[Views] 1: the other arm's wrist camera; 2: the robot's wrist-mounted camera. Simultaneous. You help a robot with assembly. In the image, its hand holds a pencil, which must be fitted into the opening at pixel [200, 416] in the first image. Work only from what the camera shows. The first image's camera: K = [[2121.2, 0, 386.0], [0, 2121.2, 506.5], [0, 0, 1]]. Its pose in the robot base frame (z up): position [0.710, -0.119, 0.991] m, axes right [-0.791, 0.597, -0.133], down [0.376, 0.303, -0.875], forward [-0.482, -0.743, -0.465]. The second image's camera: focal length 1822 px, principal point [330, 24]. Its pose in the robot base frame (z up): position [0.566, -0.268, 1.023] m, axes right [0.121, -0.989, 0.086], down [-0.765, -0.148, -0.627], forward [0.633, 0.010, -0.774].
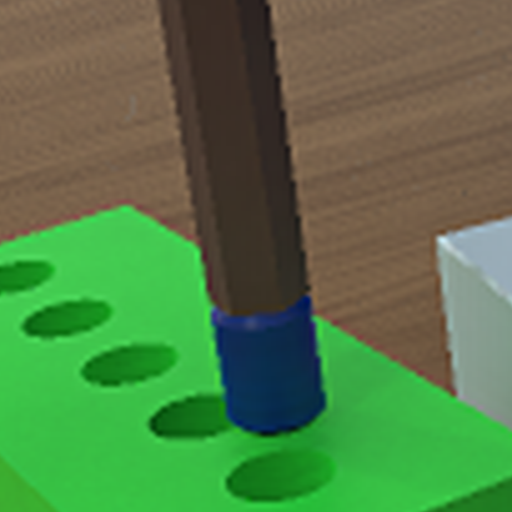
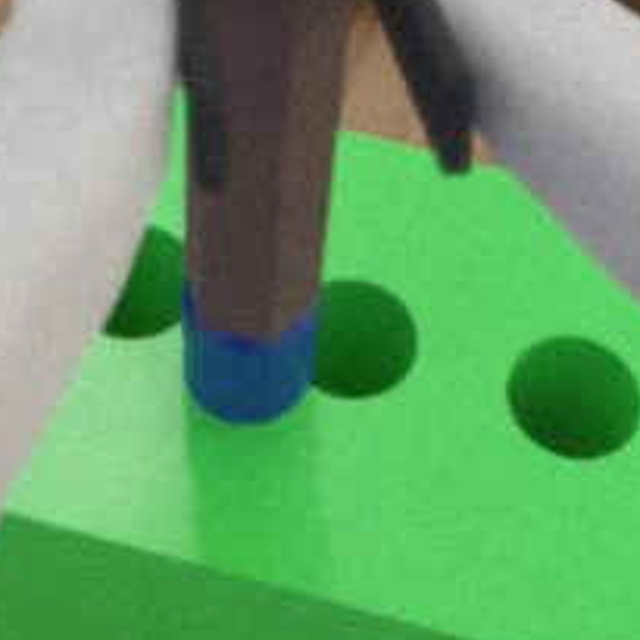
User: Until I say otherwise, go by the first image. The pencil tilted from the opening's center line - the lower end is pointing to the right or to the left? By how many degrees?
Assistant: 1° left
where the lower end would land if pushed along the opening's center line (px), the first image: [278, 420]
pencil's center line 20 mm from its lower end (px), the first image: [244, 202]
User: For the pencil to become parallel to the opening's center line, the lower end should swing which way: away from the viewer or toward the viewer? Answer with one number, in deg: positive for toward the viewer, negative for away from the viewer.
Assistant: 1
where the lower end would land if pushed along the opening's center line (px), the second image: [246, 374]
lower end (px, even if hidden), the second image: [247, 372]
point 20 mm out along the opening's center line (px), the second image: [382, 173]
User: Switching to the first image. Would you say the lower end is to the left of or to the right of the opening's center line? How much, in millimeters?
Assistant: 6.7 mm right
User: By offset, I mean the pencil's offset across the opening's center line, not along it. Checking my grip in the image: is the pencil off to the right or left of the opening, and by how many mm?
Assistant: Right, 6.7 mm
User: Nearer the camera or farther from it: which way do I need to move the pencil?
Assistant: Farther from it.
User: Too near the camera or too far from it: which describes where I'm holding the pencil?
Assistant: Too near the camera.
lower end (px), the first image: [278, 418]
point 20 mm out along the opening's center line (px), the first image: [159, 203]
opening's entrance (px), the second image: [351, 337]
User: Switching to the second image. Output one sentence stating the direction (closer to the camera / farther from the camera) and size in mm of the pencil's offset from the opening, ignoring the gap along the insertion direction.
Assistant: The pencil is 4.0 mm closer to the camera.
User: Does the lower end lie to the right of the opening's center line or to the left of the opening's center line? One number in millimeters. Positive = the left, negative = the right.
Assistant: 6.6
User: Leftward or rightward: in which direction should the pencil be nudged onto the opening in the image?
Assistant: Rightward
